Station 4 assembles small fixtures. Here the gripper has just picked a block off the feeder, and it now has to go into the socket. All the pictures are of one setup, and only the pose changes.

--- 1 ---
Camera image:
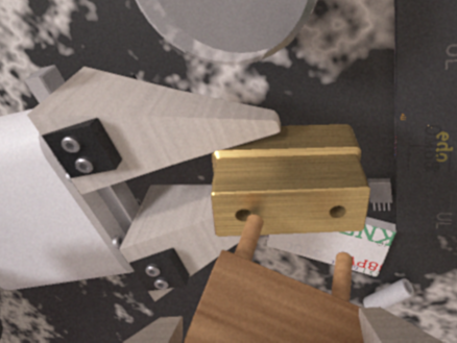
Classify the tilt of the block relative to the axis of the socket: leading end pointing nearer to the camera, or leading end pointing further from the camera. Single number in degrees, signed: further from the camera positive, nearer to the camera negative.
-5
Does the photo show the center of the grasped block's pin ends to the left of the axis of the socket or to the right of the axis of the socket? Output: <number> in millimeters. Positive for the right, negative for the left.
2.1
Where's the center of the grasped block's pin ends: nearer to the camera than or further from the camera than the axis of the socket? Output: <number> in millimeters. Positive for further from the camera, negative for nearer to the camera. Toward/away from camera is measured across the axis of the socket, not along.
5.0
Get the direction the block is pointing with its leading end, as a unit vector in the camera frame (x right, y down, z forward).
[0.23, -0.56, 0.79]
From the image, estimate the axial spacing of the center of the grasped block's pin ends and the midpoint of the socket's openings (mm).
4.9

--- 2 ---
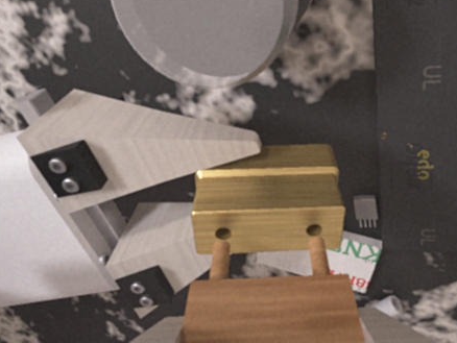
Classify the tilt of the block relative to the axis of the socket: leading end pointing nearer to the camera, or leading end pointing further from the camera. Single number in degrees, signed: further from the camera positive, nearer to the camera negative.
0
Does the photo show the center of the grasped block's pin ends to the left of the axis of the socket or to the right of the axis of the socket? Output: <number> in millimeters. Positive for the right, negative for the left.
0.0
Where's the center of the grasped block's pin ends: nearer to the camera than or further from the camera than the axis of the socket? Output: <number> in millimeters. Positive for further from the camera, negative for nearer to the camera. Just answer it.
0.0
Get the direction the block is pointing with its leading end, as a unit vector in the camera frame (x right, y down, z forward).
[-0.05, -0.45, 0.89]
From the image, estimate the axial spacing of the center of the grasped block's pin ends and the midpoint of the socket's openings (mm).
4.2

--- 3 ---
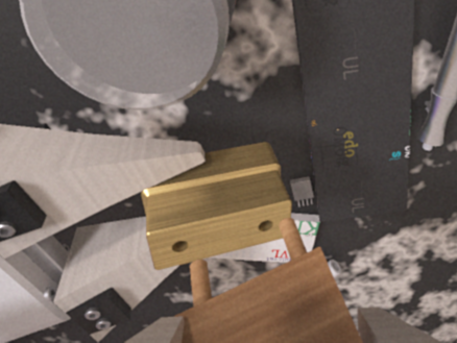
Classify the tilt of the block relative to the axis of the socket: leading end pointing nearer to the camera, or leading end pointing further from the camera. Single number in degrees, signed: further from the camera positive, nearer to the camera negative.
0
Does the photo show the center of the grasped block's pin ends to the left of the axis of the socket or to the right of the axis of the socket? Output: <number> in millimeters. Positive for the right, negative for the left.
5.1
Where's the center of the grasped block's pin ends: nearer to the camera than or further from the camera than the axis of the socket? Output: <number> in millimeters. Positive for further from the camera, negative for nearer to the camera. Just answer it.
-8.1
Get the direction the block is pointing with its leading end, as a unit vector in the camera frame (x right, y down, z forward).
[-0.28, -0.48, 0.83]
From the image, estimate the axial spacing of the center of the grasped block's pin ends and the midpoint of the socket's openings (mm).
11.0

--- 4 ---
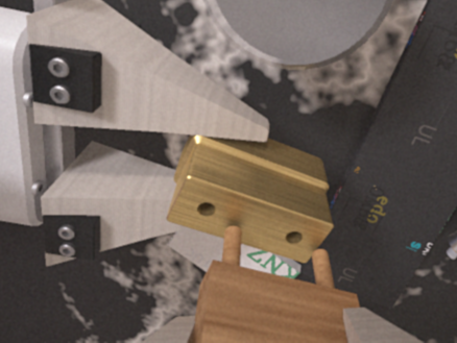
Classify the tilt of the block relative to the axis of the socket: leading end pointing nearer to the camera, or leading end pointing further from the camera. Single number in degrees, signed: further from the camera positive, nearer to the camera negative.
0
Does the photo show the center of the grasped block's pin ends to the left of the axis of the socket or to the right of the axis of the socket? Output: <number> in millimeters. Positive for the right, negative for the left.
7.8
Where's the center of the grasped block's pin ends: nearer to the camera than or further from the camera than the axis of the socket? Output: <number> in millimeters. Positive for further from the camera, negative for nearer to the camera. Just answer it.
7.0
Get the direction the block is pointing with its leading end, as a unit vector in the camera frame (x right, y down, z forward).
[-0.05, -0.45, 0.89]
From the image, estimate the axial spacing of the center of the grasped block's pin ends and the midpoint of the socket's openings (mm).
1.0

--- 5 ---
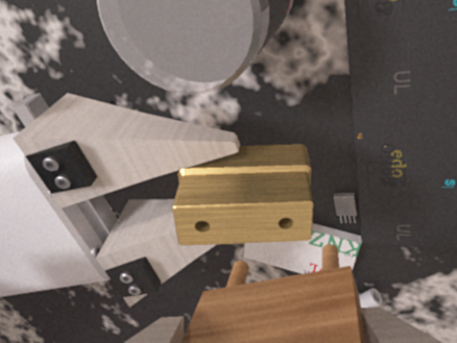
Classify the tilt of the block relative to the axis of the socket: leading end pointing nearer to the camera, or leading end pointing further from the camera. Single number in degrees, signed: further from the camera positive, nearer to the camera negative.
16
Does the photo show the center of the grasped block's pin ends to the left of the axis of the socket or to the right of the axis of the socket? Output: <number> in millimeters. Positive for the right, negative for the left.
13.2
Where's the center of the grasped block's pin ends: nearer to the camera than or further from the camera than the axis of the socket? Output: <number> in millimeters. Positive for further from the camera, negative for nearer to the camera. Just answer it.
-0.2
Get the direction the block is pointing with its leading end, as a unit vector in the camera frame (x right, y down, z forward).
[0.10, -0.19, 0.98]
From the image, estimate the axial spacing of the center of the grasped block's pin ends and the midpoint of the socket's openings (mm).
14.4

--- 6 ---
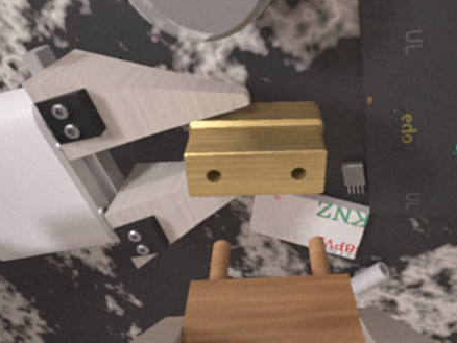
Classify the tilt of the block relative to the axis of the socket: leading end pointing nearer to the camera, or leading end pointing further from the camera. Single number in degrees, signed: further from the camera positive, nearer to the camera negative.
0
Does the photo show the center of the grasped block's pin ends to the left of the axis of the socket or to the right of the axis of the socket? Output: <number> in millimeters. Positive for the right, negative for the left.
3.9
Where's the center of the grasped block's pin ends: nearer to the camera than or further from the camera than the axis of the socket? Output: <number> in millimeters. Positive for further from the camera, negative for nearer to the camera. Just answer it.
10.4
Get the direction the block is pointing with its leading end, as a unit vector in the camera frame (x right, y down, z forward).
[-0.05, -0.45, 0.89]
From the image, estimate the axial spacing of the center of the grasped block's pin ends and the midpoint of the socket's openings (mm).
19.5

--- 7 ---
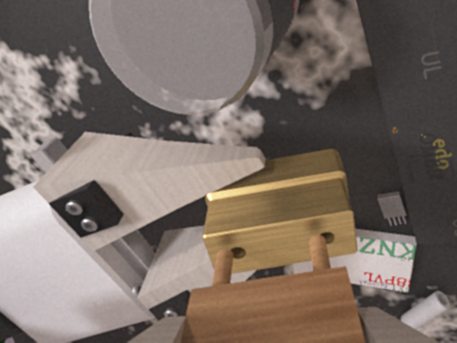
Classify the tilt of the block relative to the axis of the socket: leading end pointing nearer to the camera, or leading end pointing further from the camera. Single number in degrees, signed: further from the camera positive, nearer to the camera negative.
3
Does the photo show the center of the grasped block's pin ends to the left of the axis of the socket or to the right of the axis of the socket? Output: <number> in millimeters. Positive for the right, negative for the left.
-3.4
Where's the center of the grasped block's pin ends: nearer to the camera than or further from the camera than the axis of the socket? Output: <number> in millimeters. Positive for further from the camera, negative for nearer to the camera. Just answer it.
-2.4
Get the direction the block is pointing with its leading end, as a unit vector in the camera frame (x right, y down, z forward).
[-0.04, -0.38, 0.93]
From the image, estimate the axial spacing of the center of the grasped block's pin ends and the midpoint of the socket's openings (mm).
2.4

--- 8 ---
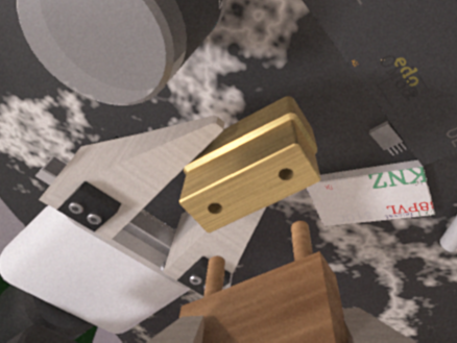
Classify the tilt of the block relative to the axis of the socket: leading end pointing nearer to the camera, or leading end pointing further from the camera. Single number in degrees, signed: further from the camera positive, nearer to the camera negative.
0
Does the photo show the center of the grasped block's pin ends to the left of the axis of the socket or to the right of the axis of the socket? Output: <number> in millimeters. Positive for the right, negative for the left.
2.6
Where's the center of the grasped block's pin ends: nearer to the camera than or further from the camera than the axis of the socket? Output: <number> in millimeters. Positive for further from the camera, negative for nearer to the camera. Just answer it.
3.3
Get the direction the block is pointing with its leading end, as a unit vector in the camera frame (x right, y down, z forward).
[-0.05, -0.45, 0.89]
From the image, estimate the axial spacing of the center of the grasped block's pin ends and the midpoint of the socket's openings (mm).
19.3
